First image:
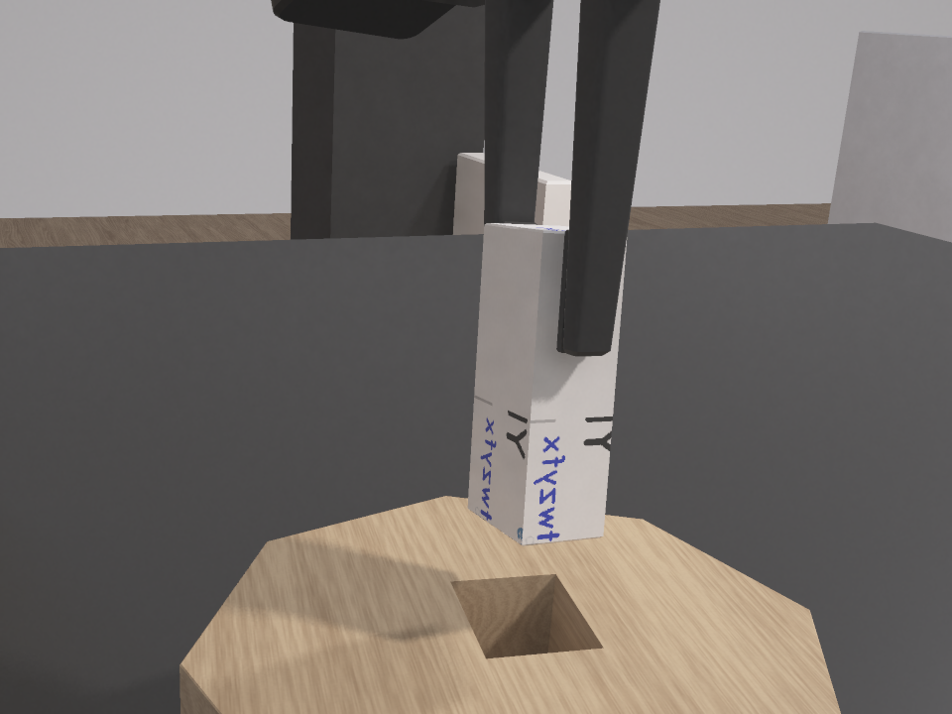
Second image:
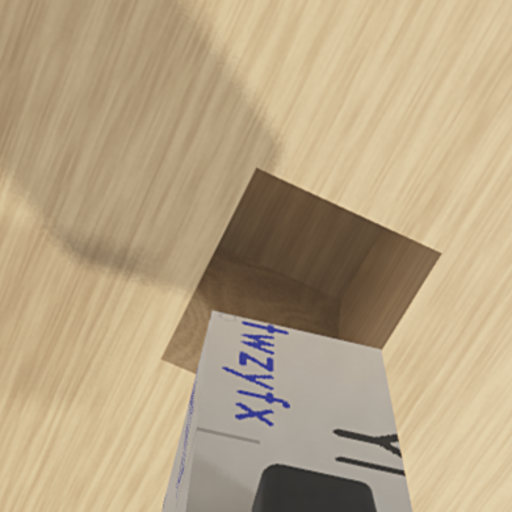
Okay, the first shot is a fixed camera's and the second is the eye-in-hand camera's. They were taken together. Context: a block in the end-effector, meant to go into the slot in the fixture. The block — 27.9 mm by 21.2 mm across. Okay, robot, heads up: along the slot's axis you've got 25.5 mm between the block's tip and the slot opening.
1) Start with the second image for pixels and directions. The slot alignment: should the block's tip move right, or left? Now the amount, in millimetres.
Right, 1.2 mm
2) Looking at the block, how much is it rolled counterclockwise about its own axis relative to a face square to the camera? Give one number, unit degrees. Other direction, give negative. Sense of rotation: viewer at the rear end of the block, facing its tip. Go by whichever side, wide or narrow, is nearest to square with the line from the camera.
-13
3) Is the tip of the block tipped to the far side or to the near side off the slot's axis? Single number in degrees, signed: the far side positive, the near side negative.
7
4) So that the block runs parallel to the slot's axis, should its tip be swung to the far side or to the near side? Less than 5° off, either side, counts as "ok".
Near side
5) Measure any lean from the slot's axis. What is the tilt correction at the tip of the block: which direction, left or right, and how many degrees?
Right, 4°
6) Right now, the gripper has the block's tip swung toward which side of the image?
Left
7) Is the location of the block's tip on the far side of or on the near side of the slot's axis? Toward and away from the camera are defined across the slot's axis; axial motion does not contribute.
Far side
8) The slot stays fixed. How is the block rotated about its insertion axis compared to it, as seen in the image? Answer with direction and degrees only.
counterclockwise 11 degrees
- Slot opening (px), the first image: (523, 613)
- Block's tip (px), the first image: (533, 523)
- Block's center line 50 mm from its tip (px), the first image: (547, 313)
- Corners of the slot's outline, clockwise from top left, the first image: (450, 581), (555, 574), (603, 648), (485, 658)
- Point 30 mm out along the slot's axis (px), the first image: (533, 501)
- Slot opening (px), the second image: (295, 308)
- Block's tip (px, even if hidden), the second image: (269, 425)
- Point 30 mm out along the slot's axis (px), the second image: (277, 434)
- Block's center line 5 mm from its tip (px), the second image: (269, 446)
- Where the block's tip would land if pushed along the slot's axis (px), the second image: (285, 320)
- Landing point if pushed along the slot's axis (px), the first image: (524, 618)
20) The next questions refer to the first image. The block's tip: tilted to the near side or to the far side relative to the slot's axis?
Near side
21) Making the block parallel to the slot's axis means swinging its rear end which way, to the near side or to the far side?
Near side
